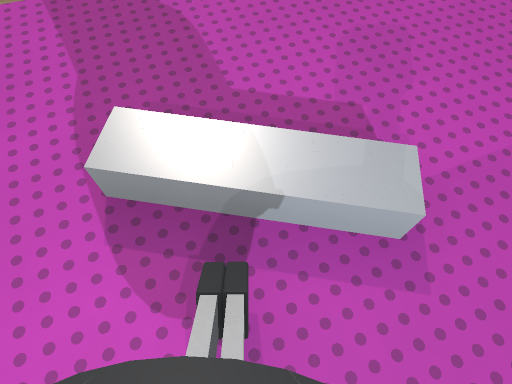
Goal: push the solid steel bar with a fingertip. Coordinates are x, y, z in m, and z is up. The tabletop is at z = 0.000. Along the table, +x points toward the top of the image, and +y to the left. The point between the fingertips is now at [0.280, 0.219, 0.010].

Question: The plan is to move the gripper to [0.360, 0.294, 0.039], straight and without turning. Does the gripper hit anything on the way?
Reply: Yes.

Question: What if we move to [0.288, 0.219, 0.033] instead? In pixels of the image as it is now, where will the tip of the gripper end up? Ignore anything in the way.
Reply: [224, 247]

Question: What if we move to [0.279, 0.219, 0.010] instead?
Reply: [226, 287]
